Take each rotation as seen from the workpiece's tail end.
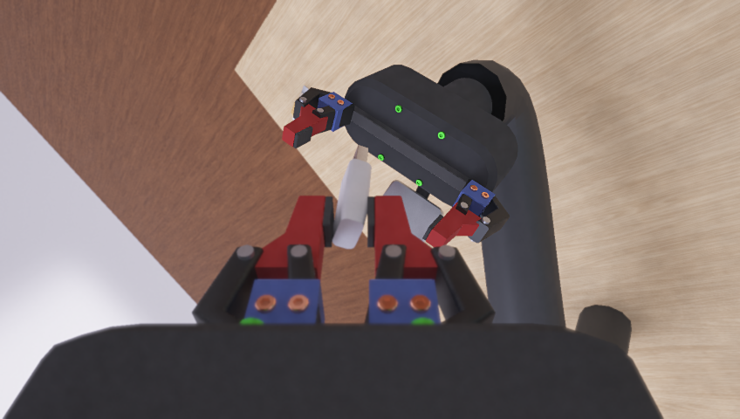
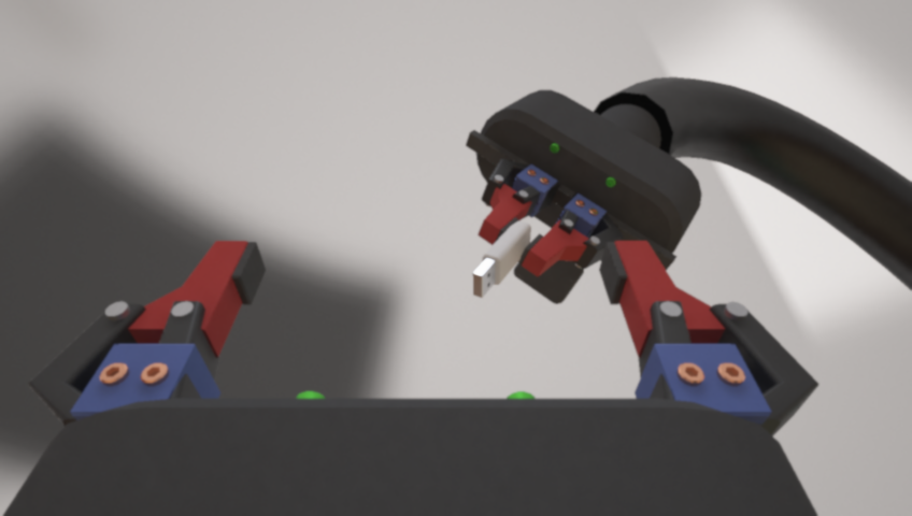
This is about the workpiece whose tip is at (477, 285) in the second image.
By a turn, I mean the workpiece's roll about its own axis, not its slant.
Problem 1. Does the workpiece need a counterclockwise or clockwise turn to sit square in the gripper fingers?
counterclockwise
